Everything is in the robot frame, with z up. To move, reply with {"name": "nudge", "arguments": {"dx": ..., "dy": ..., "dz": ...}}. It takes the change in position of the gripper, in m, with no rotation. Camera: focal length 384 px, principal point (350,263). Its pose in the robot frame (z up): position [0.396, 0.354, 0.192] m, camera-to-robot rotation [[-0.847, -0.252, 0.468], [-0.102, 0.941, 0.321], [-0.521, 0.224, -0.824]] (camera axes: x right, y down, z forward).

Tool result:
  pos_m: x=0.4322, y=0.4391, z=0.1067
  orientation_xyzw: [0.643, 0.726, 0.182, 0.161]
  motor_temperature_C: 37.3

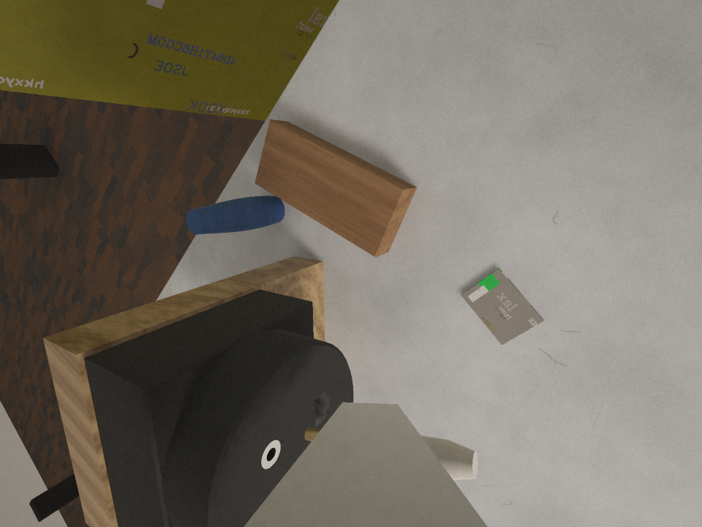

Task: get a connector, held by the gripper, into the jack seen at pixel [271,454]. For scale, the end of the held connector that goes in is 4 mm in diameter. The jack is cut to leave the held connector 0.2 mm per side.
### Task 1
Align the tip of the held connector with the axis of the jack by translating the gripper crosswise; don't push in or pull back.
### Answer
{"name": "nudge", "arguments": {"dx": -0.0013, "dy": 0.0109, "dz": 0.0037}}
